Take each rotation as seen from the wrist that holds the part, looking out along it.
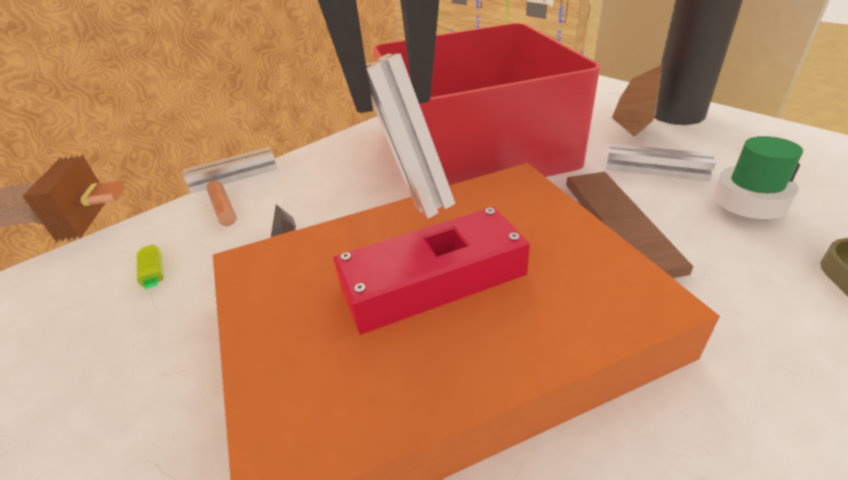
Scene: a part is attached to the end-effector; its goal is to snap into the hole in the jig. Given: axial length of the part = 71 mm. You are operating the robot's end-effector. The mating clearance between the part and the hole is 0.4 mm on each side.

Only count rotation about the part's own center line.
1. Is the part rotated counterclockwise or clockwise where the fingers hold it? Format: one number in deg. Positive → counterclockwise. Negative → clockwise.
13
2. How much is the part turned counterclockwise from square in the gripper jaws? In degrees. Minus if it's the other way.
13
